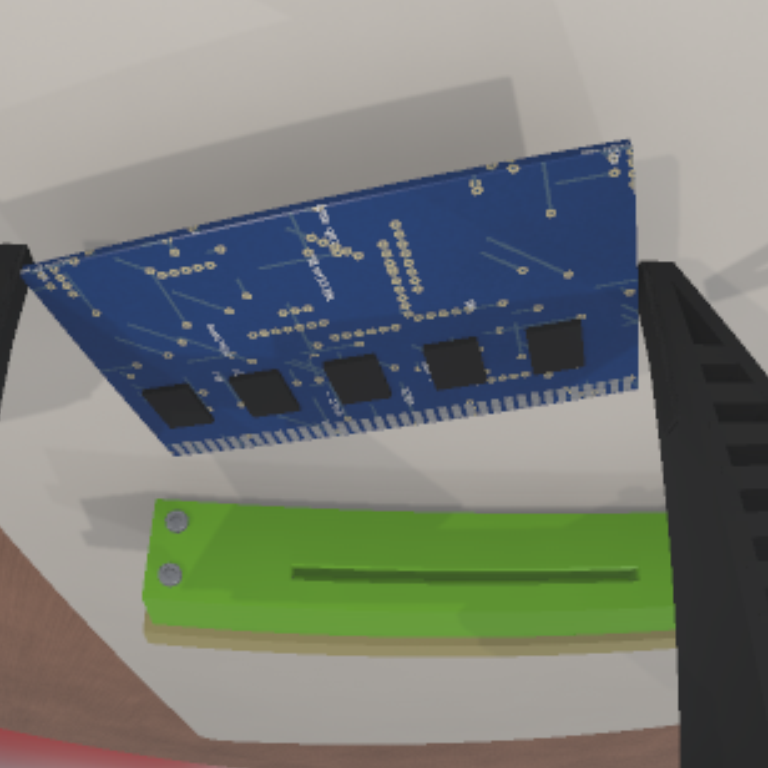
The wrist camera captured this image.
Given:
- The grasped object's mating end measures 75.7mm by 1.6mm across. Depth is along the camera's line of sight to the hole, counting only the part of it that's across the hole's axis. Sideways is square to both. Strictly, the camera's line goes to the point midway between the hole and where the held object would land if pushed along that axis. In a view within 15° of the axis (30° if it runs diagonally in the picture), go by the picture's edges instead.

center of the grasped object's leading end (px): x=394, y=424
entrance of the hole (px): x=472, y=576
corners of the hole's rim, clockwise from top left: x=295, y=565, x=634, y=568, x=636, y=579, x=294, y=577
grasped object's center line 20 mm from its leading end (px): x=361, y=349
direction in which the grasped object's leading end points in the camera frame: [0.31, 0.61, 0.72]
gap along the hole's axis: 56 mm
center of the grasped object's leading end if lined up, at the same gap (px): x=541, y=441
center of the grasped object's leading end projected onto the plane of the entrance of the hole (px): x=363, y=563
